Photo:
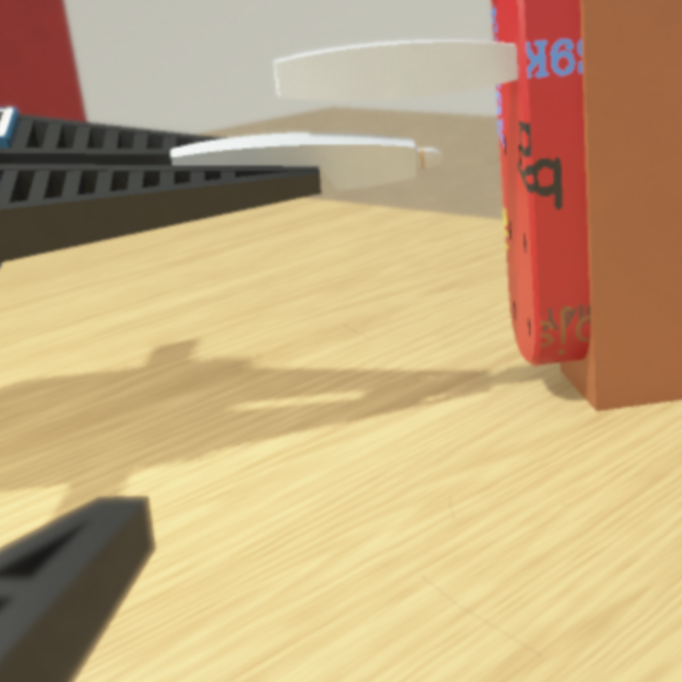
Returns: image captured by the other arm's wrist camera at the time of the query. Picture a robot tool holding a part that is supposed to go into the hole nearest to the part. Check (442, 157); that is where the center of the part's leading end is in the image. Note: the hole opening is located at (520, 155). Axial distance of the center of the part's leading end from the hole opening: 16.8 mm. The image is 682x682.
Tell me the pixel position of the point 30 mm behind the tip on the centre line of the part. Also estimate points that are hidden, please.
(296, 163)

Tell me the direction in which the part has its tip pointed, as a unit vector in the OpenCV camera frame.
[0.98, -0.10, 0.18]

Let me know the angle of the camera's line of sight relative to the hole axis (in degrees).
77°

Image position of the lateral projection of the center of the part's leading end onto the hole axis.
(442, 162)

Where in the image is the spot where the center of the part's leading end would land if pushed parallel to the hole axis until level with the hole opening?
(520, 150)

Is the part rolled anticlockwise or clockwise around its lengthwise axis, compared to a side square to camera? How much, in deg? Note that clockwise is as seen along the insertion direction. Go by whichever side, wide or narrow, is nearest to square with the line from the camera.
Hard to tell from this view: somewhere between 37° clockwise and 4° anticlockwise. A closer look or another angle would help.

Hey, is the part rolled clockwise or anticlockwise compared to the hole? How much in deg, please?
Unclear from this view: somewhere between 29° clockwise and 12° anticlockwise. I'd look again from closer, or from another side.

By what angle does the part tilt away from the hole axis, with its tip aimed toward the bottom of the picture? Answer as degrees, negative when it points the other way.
3

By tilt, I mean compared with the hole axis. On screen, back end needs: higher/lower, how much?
Lower, 3°

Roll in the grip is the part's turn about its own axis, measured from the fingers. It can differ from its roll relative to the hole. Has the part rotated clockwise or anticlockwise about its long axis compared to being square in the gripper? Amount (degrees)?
Can't tell exactly from this view: somewhere between 34° clockwise and 8° anticlockwise. I'd look again from closer, or from another side.

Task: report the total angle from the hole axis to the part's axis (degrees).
4°
